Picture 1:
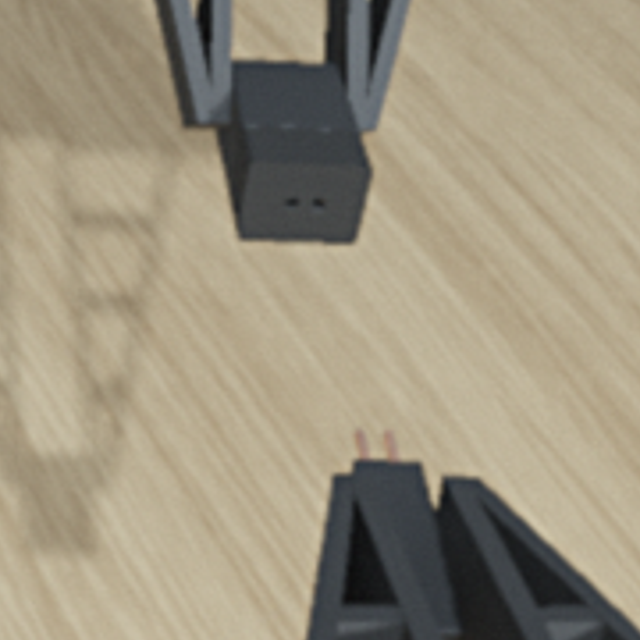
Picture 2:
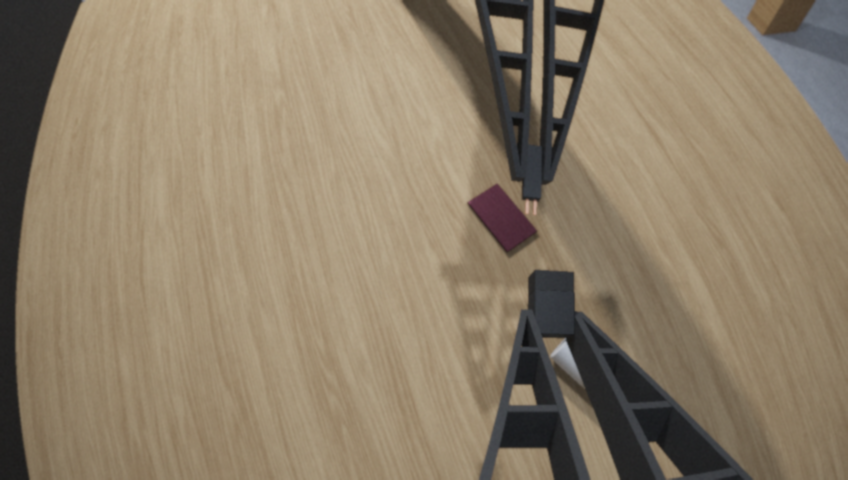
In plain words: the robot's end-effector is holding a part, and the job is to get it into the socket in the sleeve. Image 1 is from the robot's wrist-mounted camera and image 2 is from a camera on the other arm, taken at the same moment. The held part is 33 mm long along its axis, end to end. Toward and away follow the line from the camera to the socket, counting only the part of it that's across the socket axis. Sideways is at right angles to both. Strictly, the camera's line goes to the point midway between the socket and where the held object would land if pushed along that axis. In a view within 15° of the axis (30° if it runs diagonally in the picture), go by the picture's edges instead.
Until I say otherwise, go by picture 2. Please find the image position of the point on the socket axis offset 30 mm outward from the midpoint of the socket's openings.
(548, 204)
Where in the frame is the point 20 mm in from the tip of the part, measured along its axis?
(531, 172)
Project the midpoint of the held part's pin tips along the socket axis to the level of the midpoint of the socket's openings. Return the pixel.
(531, 280)
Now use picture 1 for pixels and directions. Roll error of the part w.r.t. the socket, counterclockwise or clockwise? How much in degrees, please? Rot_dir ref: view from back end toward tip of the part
Hard to tell from this view: probably between 6.0 degrees clockwise and 24.0 degrees counterclockwise. I'd look again from closer, or from another side.
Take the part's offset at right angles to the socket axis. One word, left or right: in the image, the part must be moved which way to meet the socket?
left
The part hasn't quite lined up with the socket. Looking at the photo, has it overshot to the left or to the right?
It has overshot to the right.
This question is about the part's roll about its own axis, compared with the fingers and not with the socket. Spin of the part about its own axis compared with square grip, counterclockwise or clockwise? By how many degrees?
Unclear from this view: probably between 18.0 degrees clockwise and 12.0 degrees counterclockwise. A closer look or another angle would help.
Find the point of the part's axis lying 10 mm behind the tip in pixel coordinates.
(388, 492)
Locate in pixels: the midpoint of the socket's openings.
(304, 204)
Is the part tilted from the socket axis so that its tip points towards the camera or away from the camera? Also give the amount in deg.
5.2 degrees away
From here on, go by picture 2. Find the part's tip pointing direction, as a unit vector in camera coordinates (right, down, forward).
[-0.11, 0.96, -0.26]
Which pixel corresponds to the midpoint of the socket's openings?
(550, 274)
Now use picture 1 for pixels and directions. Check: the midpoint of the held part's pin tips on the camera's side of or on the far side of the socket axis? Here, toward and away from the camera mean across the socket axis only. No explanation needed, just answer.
Far side
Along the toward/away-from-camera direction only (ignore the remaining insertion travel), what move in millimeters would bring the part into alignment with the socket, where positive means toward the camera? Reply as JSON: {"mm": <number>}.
{"mm": 12}
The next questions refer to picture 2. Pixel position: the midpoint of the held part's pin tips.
(530, 214)
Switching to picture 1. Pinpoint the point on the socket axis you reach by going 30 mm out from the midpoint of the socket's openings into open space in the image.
(347, 370)
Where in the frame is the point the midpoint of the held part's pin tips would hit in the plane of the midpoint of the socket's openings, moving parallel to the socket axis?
(331, 269)
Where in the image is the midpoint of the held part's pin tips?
(373, 433)
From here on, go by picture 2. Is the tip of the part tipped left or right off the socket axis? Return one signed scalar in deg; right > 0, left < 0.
-3.2
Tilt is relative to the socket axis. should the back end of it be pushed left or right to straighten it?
left
